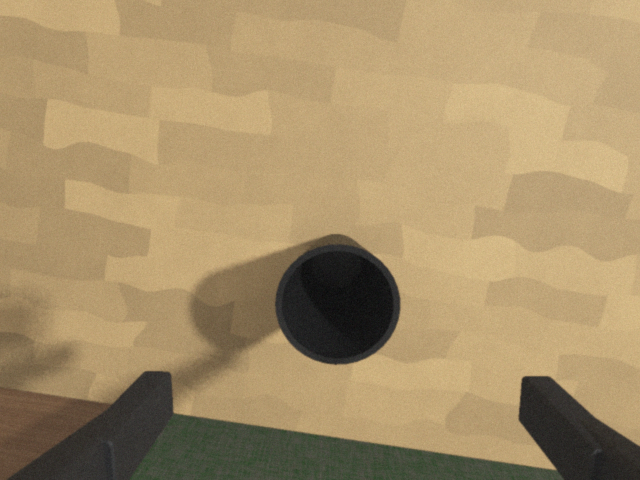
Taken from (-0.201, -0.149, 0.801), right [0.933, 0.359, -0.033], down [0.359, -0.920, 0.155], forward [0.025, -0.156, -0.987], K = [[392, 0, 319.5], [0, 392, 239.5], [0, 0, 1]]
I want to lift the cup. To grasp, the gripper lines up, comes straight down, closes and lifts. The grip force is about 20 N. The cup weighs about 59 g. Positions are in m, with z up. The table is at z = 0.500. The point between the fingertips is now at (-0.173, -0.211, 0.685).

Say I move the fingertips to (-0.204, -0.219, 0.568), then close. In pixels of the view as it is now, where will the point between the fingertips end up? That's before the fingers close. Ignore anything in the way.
(287, 284)

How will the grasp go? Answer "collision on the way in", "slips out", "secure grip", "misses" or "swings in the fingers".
collision on the way in

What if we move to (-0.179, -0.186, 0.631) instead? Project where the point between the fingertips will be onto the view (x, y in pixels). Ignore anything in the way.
(349, 275)

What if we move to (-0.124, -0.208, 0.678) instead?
(483, 426)

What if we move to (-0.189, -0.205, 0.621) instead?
(314, 299)

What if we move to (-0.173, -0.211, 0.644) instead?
(340, 342)

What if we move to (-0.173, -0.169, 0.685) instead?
(395, 276)

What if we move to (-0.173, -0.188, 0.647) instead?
(361, 295)

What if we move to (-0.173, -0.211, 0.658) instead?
(341, 357)
